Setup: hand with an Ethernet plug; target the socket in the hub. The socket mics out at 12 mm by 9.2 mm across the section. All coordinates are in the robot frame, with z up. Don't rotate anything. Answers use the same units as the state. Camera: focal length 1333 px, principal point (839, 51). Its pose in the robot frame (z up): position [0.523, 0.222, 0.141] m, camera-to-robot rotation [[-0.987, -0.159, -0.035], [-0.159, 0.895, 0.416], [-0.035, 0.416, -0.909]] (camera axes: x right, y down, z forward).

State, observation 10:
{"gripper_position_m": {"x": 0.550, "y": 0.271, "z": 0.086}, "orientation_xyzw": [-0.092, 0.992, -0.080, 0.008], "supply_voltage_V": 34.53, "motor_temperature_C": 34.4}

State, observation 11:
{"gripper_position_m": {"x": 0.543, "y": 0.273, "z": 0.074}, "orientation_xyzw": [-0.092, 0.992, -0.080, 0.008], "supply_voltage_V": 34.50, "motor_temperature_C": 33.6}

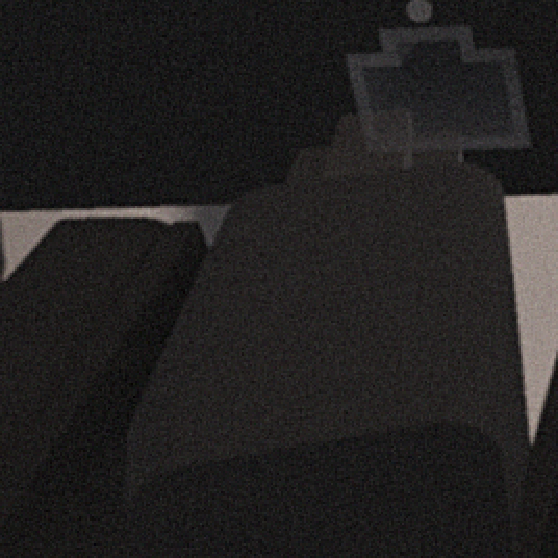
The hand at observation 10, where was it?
{"x": 0.550, "y": 0.271, "z": 0.086}
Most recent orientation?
[-0.092, 0.992, -0.080, 0.008]
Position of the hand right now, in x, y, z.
{"x": 0.543, "y": 0.273, "z": 0.074}
